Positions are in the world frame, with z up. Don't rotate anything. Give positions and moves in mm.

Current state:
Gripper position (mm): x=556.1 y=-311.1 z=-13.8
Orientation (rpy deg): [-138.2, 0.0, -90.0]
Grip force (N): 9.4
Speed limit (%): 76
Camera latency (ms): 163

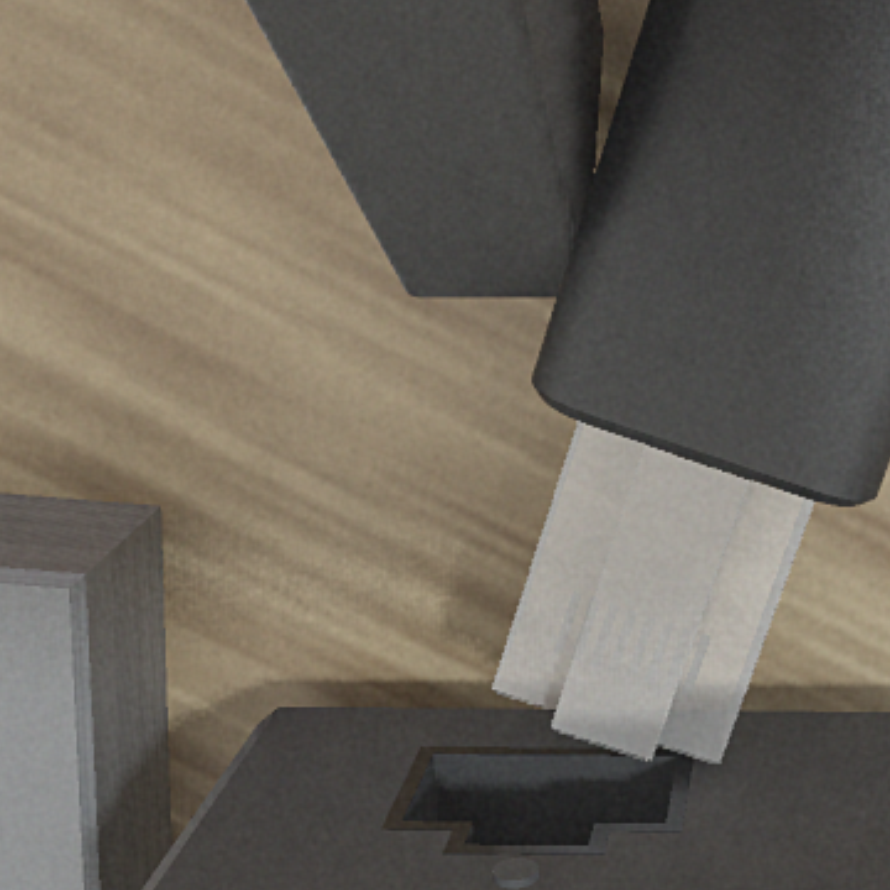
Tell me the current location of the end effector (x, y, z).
x=556.1 y=-311.1 z=-13.8
